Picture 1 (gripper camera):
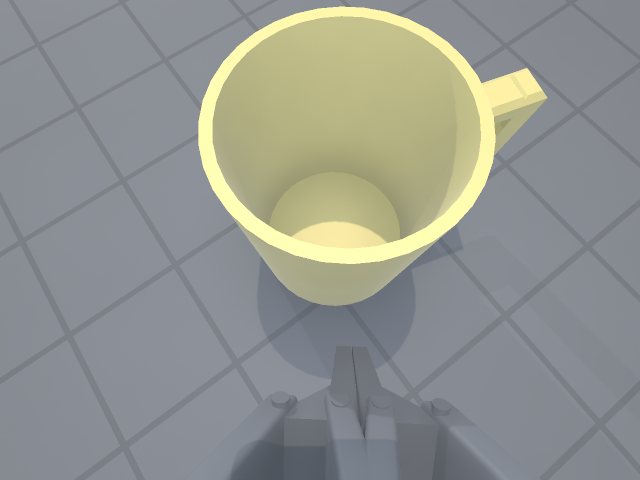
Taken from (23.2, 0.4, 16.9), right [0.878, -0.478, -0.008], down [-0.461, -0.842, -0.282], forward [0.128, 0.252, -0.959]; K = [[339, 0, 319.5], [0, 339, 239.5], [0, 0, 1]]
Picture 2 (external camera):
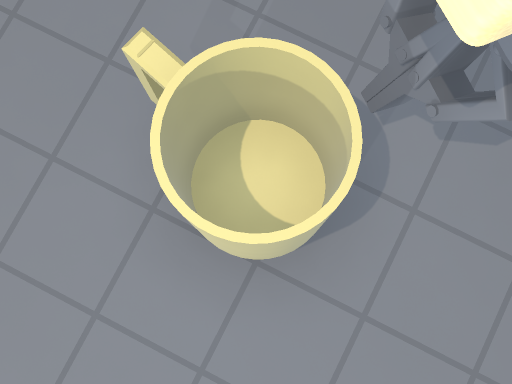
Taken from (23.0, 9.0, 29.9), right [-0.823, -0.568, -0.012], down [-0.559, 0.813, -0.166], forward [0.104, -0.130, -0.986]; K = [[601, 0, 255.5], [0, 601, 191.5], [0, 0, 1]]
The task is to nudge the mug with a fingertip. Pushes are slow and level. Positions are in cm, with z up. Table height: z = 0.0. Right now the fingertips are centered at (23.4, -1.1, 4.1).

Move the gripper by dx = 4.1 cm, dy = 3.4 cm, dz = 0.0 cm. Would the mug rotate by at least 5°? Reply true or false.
true

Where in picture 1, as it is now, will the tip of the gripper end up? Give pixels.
(397, 239)

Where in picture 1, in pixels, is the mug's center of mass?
(351, 197)

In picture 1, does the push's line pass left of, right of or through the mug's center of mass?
Right of it

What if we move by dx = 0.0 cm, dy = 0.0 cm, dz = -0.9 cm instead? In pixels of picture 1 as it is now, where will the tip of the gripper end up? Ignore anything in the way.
(348, 371)

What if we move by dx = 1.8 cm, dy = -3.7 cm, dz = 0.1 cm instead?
(454, 451)
